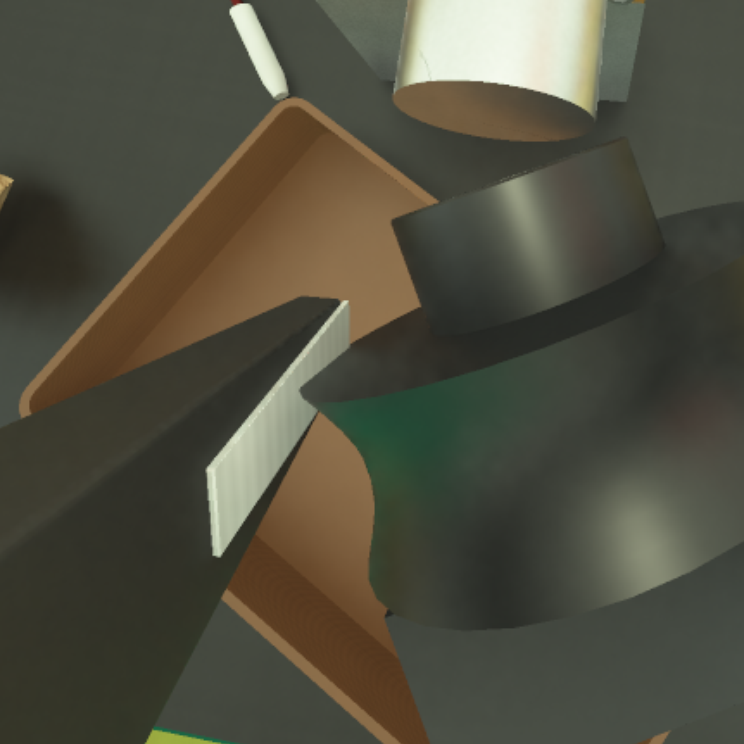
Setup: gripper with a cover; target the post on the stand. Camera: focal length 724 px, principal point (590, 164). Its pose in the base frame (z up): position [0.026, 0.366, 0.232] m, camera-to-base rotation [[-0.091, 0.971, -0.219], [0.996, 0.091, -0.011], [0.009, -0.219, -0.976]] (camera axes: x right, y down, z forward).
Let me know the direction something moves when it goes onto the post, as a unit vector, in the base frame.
[-1.00, 0.00, 0.00]

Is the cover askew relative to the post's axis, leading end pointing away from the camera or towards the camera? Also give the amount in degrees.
11° towards

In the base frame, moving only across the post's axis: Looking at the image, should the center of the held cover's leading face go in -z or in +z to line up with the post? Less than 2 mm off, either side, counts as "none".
none

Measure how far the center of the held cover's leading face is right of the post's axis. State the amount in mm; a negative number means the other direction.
2.7

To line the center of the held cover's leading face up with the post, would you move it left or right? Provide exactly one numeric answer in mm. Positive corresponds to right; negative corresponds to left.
-2.7

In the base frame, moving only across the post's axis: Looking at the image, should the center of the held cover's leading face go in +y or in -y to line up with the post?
-y
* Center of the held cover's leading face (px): (510, 176)
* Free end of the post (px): (495, 114)
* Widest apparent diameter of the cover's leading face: 251 px
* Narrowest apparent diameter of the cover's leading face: 2 px
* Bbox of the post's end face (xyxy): [393, 80, 594, 141]
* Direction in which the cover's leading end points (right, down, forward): [-0.34, -0.94, -0.02]
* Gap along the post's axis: 7.6 mm
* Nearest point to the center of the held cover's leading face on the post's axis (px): (487, 175)
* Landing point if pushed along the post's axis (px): (517, 115)
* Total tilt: 28°
